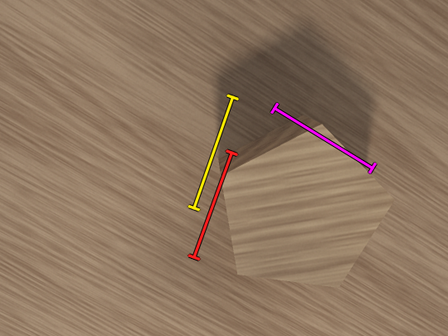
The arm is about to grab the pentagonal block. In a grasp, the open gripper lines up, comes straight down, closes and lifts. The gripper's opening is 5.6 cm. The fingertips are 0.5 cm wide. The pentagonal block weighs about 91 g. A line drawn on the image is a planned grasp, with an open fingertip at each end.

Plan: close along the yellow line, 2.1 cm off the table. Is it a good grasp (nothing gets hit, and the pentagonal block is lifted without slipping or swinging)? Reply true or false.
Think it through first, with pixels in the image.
Open fingertips: (194, 208) and (232, 97)
Way in: clear.
Between the pads: nothing. They close 0.3 cm to the side of it.
Answer: false
